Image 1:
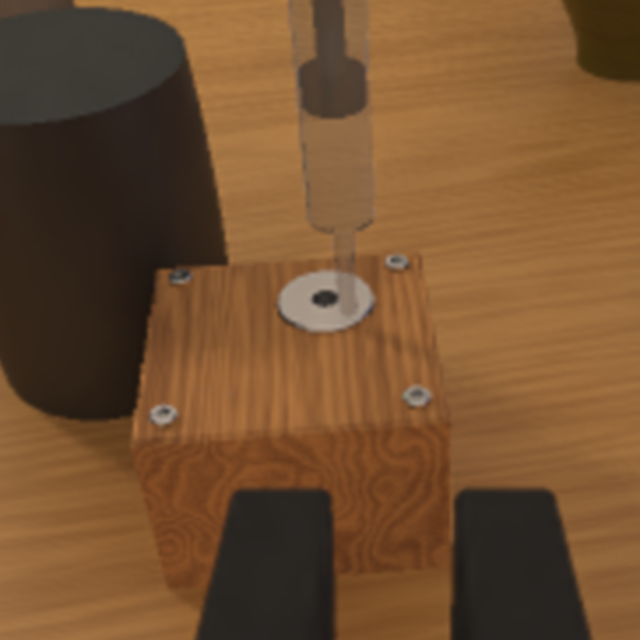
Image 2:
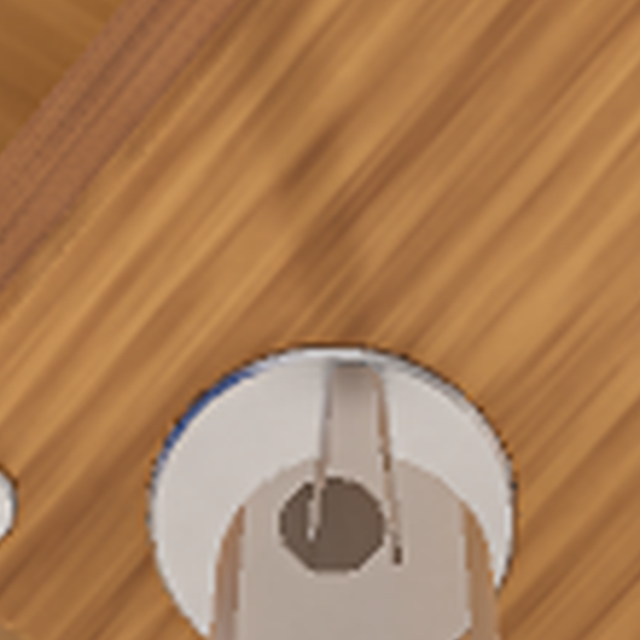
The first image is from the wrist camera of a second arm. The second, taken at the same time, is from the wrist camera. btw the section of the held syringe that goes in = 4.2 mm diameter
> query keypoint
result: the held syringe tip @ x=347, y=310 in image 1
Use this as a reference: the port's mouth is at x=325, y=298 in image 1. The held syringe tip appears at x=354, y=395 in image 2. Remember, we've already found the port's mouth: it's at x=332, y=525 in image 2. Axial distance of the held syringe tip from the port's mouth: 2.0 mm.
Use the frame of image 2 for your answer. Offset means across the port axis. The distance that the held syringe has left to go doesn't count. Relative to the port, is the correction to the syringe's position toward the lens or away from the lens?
Away from the lens
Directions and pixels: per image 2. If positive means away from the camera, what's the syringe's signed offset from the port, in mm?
-8.1 mm
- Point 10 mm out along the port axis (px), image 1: x=321, y=257
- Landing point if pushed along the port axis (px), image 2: x=354, y=380
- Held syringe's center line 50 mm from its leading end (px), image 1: x=332, y=71
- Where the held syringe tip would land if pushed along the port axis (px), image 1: x=348, y=318
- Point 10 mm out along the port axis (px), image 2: x=331, y=608
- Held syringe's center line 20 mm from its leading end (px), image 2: x=354, y=560
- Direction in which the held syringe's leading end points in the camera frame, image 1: [0.02, 0.77, 0.64]
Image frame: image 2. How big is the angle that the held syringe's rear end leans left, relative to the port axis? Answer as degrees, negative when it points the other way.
0.0
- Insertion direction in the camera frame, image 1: [0.02, 0.77, 0.64]
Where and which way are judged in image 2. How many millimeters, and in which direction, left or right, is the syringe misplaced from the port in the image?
1.1 mm, right
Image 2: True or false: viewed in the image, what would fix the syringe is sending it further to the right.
False
